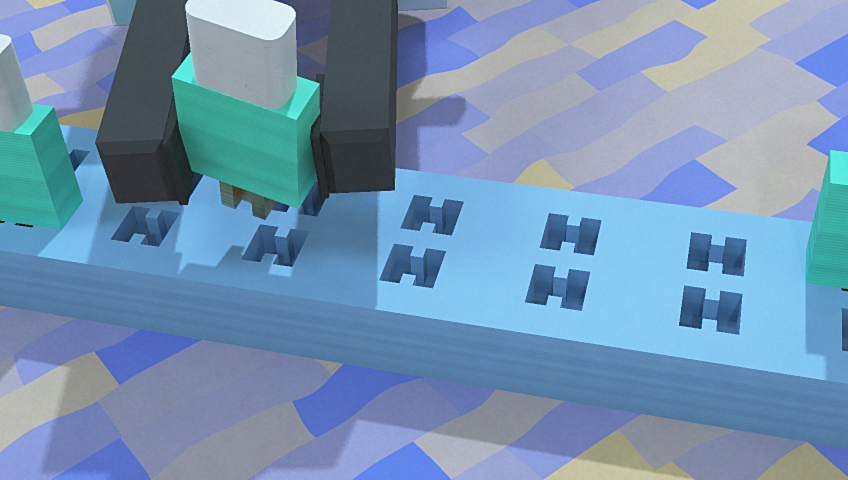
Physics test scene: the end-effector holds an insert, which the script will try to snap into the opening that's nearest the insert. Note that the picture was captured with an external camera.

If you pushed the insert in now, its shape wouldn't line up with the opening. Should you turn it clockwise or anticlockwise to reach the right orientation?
Turn it anticlockwise.
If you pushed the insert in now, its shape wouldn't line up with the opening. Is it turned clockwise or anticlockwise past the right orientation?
It's turned clockwise past it.
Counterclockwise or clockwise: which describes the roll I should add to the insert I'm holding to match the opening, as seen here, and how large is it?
Counterclockwise, 7°.
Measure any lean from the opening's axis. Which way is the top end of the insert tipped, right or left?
It's tipped right.
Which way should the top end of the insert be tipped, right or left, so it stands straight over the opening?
It should be tipped left.
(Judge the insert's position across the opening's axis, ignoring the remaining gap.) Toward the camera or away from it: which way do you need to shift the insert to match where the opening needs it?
Toward
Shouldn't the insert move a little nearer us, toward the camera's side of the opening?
Yes
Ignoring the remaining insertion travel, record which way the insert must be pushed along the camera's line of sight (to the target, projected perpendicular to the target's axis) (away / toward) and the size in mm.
Toward, 3 mm
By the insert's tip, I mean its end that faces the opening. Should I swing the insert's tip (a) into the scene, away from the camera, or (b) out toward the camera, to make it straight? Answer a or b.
b
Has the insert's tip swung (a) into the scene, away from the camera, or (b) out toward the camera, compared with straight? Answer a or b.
a
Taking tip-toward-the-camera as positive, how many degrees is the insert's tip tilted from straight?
-12 degrees
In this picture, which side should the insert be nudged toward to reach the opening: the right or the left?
It should be nudged toward the right.
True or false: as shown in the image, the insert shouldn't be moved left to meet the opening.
True
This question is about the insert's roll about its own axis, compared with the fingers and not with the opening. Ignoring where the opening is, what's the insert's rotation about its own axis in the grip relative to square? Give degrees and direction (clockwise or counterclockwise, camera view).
22° clockwise
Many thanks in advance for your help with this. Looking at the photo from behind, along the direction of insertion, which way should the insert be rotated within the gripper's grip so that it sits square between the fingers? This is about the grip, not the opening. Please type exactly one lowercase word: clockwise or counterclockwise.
counterclockwise
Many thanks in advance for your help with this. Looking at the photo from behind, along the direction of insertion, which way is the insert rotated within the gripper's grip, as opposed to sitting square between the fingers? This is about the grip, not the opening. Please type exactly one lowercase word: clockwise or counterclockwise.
clockwise
